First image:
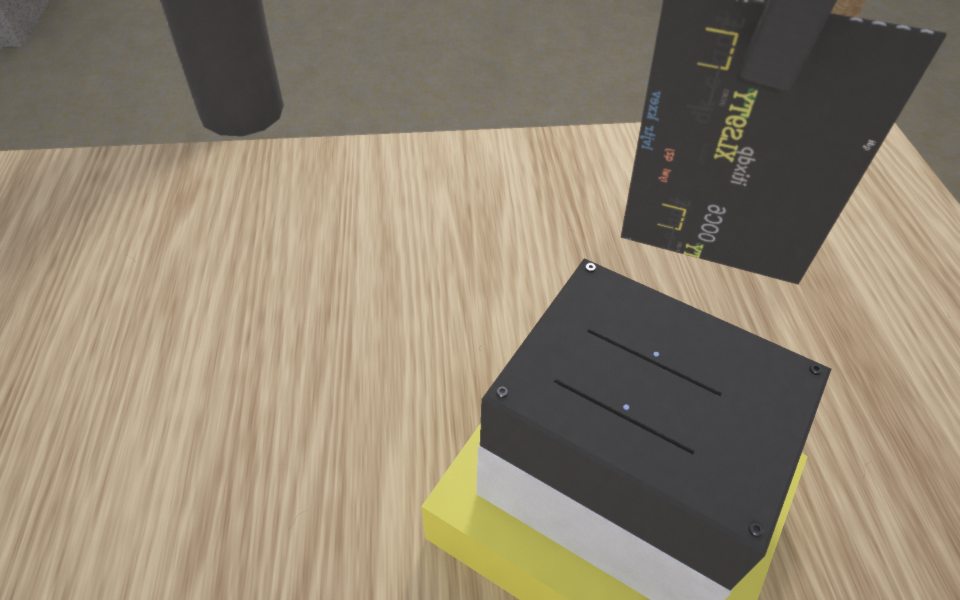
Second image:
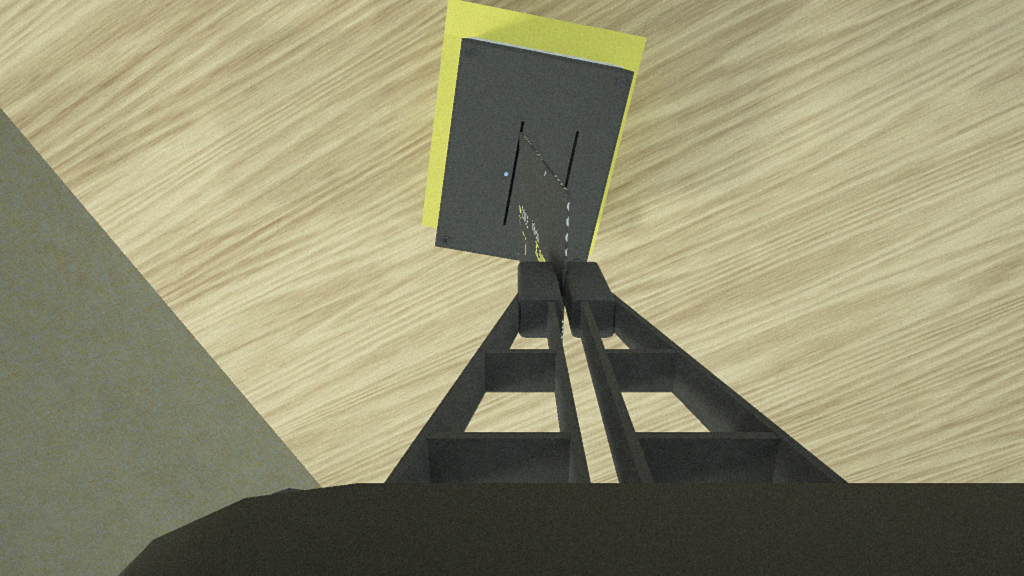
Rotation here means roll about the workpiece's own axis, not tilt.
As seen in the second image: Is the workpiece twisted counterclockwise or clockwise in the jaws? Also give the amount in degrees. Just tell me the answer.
0 degrees
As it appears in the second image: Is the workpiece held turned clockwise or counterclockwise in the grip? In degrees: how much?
0 degrees
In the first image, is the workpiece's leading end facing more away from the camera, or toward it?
away
